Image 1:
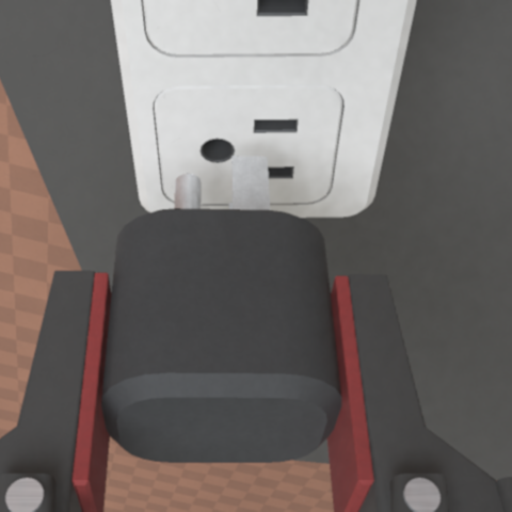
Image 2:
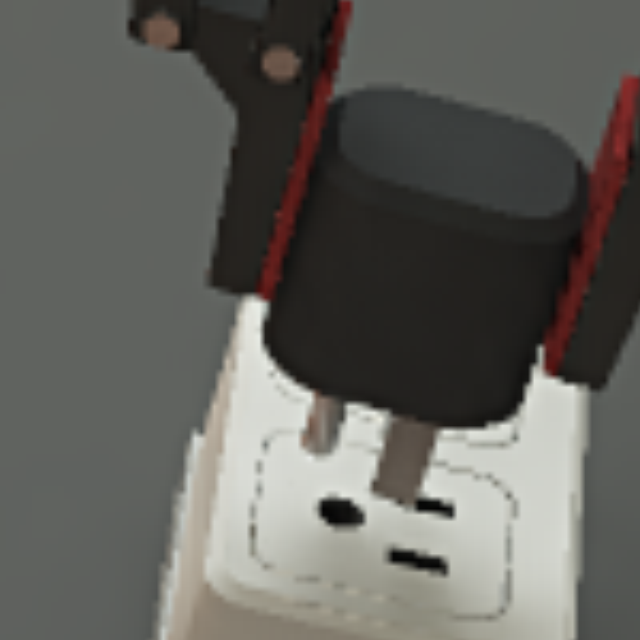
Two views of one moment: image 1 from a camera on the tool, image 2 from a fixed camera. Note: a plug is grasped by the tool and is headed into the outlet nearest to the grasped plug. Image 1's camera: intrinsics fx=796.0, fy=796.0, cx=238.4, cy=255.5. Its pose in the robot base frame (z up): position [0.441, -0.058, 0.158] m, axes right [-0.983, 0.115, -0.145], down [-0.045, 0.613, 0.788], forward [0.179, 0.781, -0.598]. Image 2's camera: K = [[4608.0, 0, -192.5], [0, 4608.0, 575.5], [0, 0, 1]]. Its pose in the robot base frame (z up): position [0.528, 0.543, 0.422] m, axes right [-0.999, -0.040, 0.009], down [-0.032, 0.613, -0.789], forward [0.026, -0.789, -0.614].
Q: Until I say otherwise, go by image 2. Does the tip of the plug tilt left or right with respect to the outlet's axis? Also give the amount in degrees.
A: 0 deg
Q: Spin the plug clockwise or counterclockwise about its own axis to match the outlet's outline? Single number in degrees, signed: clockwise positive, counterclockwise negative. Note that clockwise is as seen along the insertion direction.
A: -3
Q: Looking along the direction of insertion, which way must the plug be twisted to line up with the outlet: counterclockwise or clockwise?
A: counterclockwise
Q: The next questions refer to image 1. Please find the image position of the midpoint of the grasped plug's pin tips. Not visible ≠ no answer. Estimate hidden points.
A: (219, 181)
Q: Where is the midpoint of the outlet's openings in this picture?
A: (247, 150)
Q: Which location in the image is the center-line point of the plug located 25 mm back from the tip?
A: (220, 291)
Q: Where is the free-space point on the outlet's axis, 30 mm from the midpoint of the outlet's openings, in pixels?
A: (252, 276)
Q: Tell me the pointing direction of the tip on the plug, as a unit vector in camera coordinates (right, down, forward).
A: [-0.02, -0.80, 0.60]
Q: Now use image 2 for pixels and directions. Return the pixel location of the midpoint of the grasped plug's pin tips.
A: (359, 461)
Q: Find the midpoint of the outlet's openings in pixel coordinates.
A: (383, 523)
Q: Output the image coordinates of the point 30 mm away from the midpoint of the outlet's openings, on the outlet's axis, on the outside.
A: (441, 345)
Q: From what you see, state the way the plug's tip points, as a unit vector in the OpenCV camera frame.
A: [-0.17, 0.76, 0.63]
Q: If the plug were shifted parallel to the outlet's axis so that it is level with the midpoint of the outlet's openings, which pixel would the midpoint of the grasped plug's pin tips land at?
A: (343, 510)
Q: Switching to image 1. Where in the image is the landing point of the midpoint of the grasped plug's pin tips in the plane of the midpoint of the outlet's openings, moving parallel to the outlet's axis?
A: (219, 148)
